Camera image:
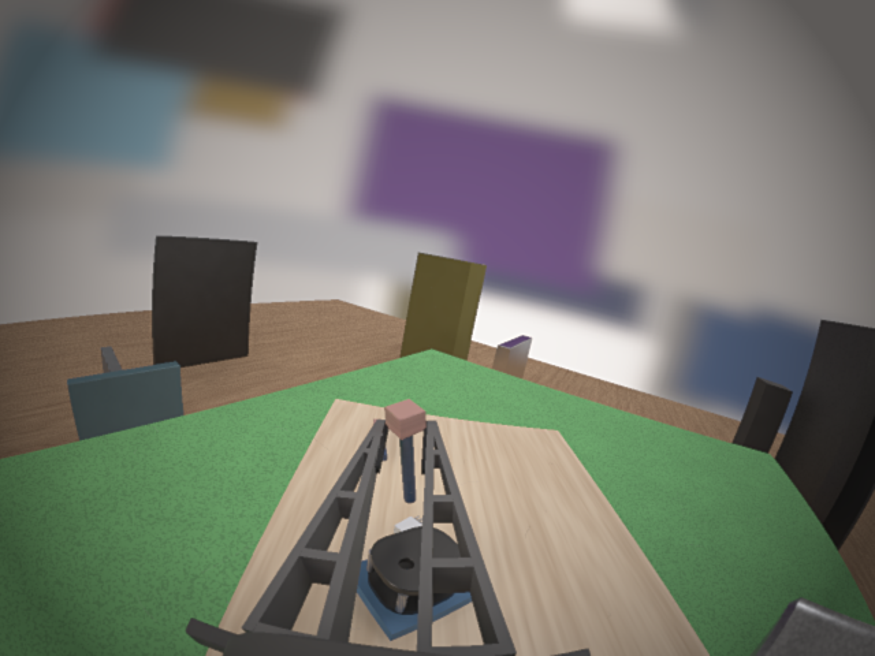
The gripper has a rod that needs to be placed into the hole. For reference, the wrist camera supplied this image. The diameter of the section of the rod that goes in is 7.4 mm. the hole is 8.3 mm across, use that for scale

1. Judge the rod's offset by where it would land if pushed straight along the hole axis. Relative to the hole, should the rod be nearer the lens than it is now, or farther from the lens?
Nearer
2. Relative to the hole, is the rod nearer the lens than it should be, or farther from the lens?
Farther
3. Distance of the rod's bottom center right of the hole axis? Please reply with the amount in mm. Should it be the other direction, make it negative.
-5.5
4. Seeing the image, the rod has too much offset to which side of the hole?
The left
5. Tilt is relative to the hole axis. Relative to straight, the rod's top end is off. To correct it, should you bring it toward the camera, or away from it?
away
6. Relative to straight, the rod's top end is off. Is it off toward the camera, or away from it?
toward
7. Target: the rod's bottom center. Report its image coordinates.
(410, 499)
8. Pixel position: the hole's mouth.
(406, 563)
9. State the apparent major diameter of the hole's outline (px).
16
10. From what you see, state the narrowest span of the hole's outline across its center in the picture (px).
11
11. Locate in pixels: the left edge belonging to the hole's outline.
(398, 561)
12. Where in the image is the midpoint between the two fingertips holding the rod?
(406, 423)
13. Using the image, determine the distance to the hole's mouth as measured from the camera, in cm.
20.2 cm
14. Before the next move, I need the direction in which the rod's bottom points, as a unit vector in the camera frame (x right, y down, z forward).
[0.00, 0.95, 0.32]
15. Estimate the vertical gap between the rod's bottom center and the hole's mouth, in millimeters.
20.7
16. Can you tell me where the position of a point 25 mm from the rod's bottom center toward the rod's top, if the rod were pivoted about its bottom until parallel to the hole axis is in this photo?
(416, 465)
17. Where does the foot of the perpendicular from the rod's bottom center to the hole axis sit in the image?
(412, 539)
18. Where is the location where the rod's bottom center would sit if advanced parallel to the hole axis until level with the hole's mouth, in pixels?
(405, 523)
